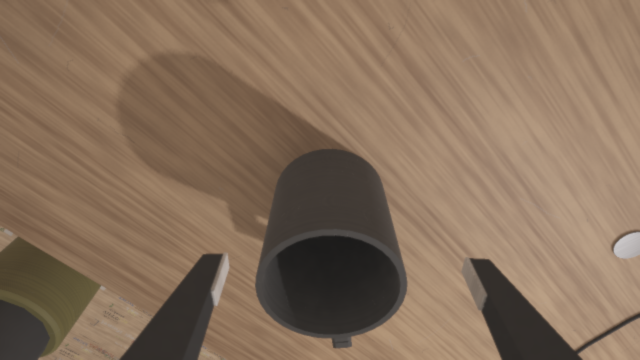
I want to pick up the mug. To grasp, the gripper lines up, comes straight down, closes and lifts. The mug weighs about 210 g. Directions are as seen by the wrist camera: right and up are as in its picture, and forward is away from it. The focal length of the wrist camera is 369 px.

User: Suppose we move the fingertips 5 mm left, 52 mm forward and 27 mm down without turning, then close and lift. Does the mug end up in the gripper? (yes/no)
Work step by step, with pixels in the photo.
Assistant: Open fingertips: [243, 290] and [415, 293]
Their height above the table: 82 mm
Way in: clear.
The fingers overlap it by 4 mm from their tips.
Width at the pads: 76 mm
Once gripped, the pads press on it about 10° from head-on.
Weight: about 210 g
Center of mass: [331, 237], 9 mm horizontally from the middle of where it's gripped
The pads can hold that.
Answer: yes

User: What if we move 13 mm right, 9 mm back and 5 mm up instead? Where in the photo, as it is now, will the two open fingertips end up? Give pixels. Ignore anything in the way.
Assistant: [258, 249] and [507, 254]

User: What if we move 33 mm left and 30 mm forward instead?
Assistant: [172, 245] and [366, 249]

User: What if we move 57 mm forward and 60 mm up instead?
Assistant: [254, 125] and [422, 128]

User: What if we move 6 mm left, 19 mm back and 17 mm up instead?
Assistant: [194, 220] and [466, 225]

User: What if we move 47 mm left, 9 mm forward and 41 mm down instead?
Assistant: [118, 355] and [338, 359]

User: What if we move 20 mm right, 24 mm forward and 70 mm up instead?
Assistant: [286, 91] and [487, 94]
